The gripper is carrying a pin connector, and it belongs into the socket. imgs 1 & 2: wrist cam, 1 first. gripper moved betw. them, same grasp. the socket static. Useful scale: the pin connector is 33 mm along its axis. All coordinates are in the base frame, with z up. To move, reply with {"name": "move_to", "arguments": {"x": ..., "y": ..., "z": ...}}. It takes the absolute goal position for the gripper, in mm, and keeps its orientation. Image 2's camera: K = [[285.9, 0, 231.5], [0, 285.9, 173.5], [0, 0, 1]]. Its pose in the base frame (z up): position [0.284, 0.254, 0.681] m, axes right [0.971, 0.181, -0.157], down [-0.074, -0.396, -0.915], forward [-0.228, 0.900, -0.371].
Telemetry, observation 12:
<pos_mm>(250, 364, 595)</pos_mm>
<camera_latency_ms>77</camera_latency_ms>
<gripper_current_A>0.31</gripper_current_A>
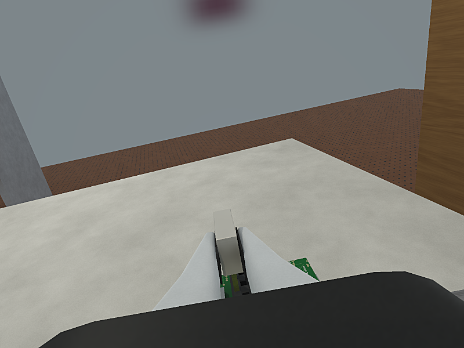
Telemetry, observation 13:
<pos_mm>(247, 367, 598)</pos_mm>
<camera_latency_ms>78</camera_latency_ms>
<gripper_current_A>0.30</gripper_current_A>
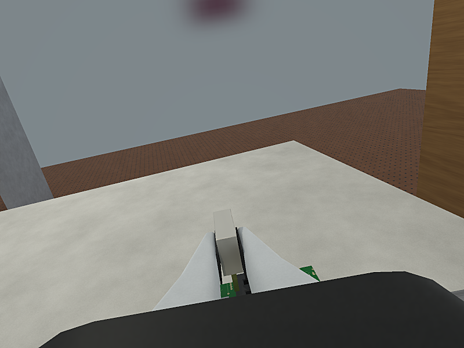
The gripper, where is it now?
(247, 367, 598)
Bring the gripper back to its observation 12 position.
{"name": "move_to", "arguments": {"x": 250, "y": 364, "z": 595}}
